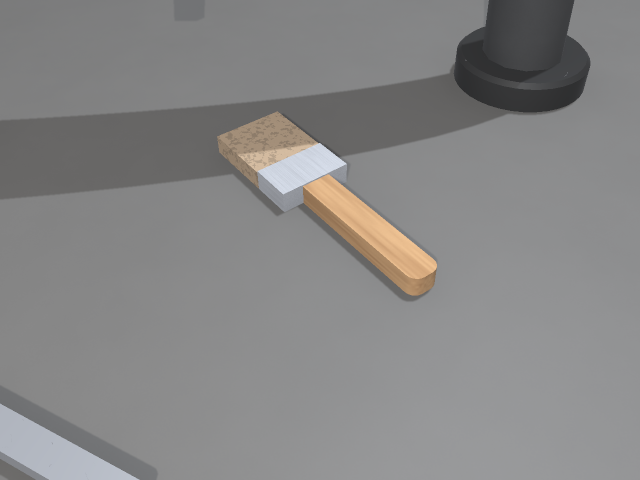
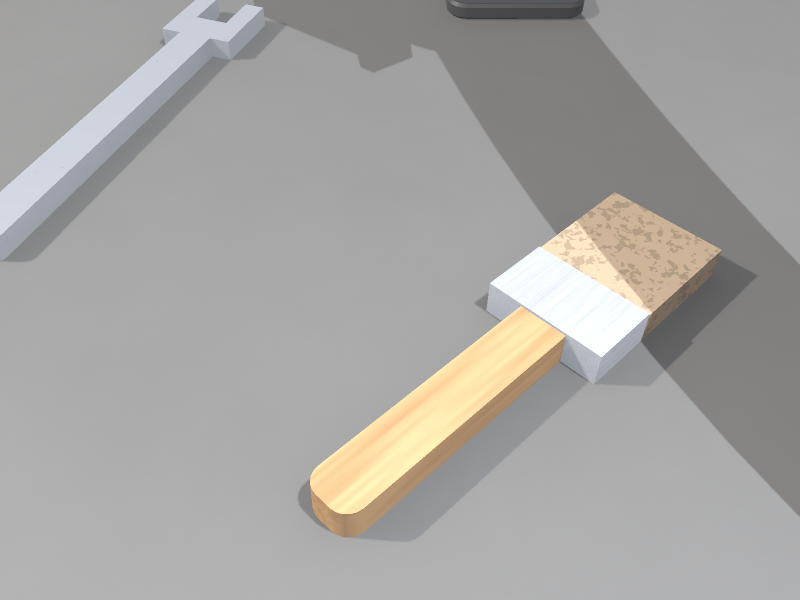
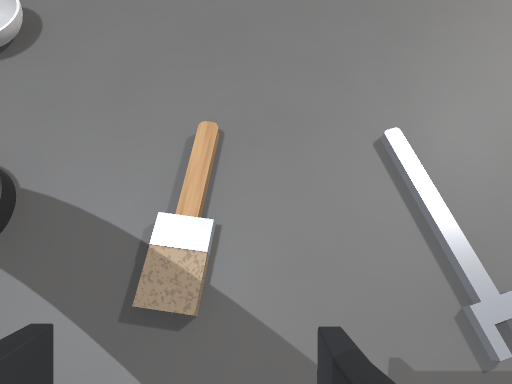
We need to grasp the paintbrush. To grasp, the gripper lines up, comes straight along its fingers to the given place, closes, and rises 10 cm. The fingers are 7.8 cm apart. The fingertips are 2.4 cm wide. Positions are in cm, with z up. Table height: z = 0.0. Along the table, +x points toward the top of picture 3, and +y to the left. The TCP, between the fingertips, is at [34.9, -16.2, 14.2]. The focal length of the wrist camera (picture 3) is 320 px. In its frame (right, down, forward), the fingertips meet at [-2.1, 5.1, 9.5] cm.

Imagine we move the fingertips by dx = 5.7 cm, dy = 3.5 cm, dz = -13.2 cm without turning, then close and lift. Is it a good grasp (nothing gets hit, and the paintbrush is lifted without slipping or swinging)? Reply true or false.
true

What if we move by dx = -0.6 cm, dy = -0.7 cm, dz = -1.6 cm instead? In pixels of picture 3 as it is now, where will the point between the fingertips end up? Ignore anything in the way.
[215, 382]

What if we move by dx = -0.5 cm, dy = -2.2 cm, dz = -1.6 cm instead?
[259, 378]

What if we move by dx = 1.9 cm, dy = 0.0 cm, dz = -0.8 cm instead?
[194, 299]

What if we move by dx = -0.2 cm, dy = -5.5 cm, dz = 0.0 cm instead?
[372, 374]

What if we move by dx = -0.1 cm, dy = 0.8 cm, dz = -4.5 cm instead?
[187, 358]

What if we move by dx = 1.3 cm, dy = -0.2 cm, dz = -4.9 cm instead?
[214, 323]
